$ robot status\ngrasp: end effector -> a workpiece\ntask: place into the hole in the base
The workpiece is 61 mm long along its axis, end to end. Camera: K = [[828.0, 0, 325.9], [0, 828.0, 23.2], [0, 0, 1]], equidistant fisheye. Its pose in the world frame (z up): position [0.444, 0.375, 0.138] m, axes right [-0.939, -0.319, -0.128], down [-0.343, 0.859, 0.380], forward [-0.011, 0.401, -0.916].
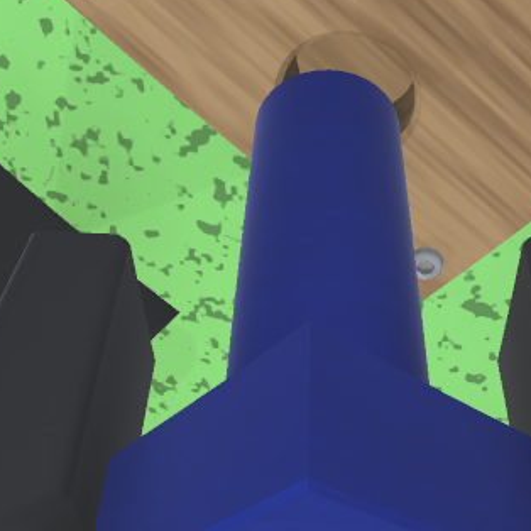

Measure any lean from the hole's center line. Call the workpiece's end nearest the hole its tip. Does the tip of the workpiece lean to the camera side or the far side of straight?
It leans to the camera side, by 4°.
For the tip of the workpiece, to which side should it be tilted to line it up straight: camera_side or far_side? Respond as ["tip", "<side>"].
["tip", "far_side"]
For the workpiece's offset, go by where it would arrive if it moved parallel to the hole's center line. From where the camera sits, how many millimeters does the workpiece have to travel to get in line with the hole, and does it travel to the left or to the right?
2 mm, to the right
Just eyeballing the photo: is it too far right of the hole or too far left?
It's too far left.
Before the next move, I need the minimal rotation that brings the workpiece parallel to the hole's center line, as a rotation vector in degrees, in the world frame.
[3, 9, 0]
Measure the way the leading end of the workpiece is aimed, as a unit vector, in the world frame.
[0.15, -0.06, -0.99]
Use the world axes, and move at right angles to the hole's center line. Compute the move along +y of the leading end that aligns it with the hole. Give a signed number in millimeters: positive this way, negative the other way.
0
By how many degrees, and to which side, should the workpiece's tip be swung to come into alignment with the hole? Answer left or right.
8 degrees, right
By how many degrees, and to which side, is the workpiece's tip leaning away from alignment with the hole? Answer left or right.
8 degrees, left
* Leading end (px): (327, 130)
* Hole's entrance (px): (347, 99)
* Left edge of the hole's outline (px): (281, 83)
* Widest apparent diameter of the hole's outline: 135 px
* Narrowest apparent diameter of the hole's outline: 119 px
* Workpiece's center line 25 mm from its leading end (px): (327, 273)
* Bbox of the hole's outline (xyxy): [280, 38, 414, 157]
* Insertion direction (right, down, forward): [0.13, -0.38, 0.92]
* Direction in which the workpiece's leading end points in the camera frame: [0.00, -0.48, 0.88]
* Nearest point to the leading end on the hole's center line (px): (340, 132)
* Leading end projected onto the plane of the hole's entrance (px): (335, 98)
